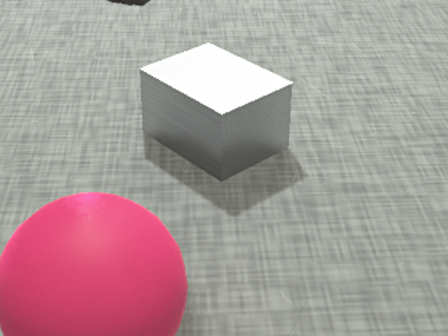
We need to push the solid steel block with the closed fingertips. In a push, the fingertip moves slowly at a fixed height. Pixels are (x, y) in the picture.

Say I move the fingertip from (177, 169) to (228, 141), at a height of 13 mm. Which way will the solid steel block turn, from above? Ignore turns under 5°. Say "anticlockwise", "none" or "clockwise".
anticlockwise
